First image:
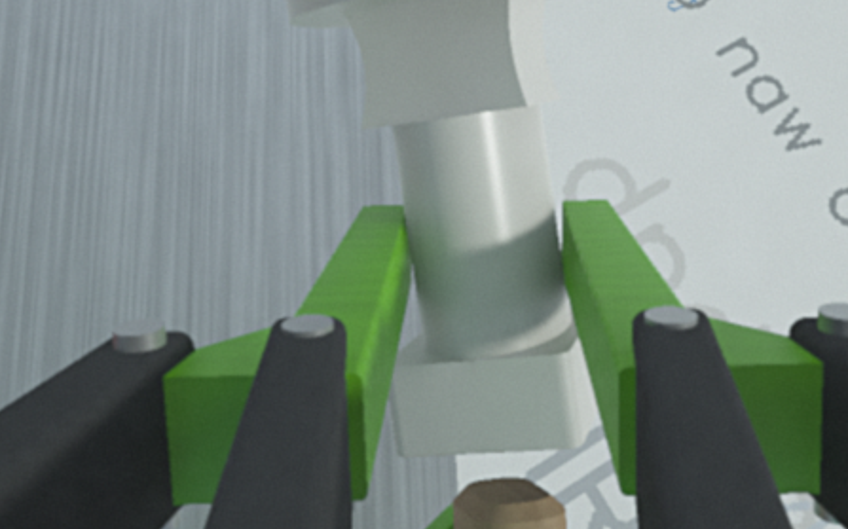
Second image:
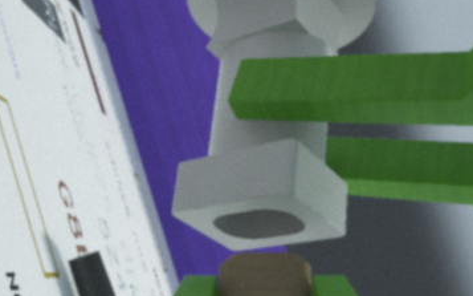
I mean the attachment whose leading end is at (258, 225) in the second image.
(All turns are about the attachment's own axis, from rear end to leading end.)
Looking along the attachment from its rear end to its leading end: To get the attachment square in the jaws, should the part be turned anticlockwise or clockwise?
Anticlockwise
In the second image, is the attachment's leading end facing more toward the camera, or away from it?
Toward
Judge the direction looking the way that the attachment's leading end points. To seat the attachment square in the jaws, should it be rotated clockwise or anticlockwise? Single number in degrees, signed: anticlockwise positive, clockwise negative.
14
